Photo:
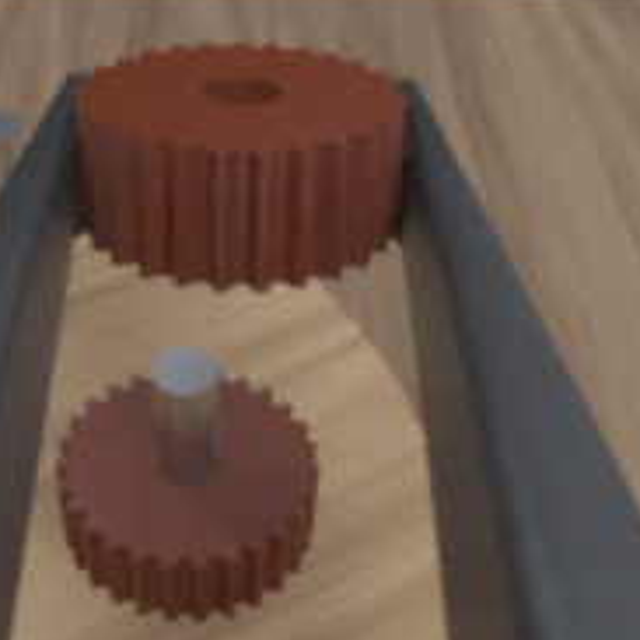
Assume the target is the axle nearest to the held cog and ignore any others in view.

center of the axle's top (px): [185, 370]
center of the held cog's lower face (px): [239, 217]
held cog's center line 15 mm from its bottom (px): [241, 99]
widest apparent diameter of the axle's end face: 66 px
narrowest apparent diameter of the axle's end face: 48 px
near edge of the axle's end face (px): [185, 395]
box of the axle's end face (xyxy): [152, 347, 218, 394]
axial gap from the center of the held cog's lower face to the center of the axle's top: 28.6 mm
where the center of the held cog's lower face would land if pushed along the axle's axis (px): [235, 374]
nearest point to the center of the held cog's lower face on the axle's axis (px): [183, 213]
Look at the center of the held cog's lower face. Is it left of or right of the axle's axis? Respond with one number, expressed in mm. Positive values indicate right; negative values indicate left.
6.6
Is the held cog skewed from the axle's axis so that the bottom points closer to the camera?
yes
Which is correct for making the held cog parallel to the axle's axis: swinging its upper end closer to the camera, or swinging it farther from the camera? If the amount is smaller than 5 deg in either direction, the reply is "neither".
closer
